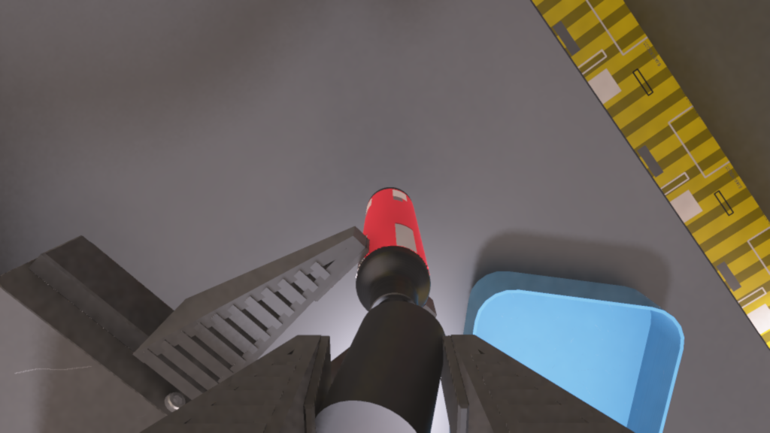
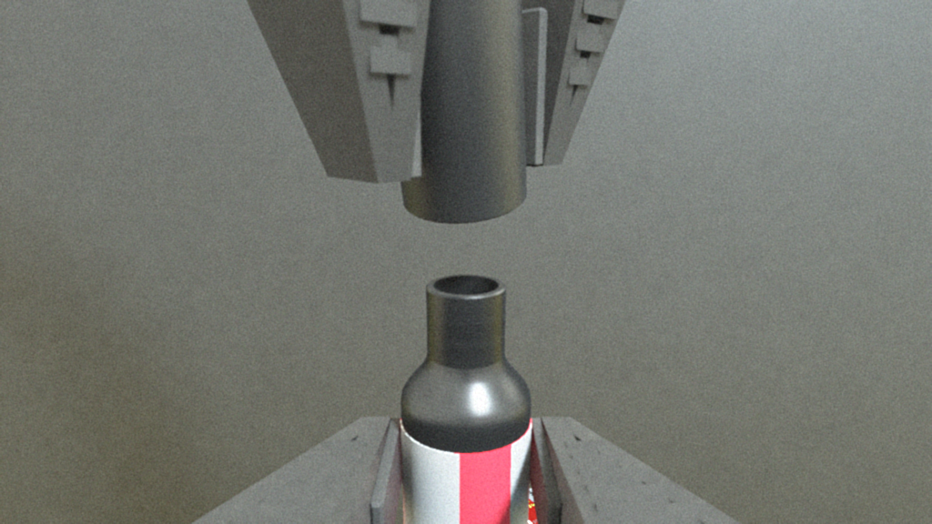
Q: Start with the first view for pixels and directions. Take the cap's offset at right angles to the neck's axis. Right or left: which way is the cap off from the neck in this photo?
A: It's off to the right.
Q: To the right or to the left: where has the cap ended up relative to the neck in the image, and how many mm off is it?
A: To the right, 1.4 mm
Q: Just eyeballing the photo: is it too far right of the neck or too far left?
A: It's too far right.
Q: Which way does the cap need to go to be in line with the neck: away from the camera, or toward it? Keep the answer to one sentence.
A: It needs to go away from the camera.
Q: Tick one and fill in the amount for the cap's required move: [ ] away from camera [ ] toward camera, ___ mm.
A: Away from camera, 1.4 mm
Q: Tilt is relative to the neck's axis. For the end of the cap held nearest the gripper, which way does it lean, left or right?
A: left
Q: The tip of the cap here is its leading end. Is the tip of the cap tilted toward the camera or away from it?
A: toward
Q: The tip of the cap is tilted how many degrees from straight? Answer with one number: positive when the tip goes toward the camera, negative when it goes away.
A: +6°
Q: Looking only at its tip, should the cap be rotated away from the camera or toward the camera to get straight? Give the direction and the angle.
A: Away from the camera, 6°
